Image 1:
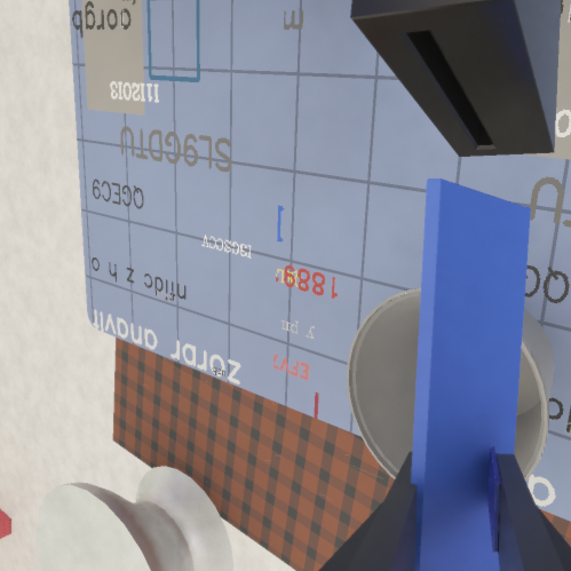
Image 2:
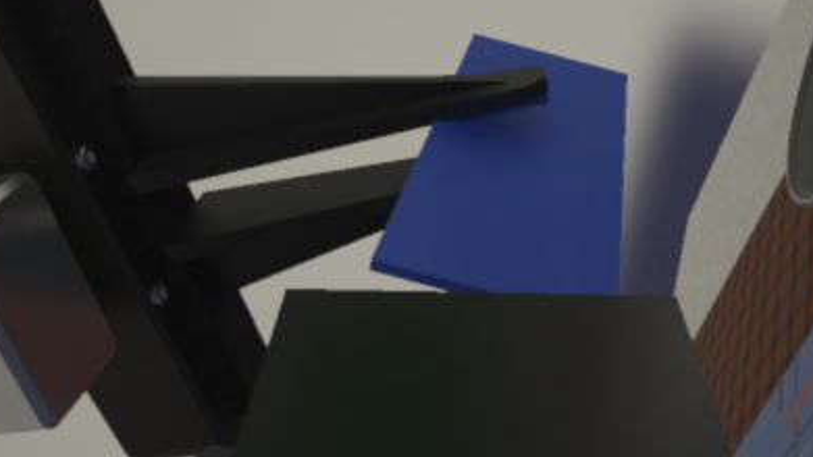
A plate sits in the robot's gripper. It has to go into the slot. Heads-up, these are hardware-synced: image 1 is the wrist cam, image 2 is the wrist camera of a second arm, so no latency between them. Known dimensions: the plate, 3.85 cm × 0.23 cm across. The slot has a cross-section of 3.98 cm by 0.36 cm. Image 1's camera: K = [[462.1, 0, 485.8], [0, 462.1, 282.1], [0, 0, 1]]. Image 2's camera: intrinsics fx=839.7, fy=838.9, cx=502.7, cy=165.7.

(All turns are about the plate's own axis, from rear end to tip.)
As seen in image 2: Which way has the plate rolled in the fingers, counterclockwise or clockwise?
Clockwise
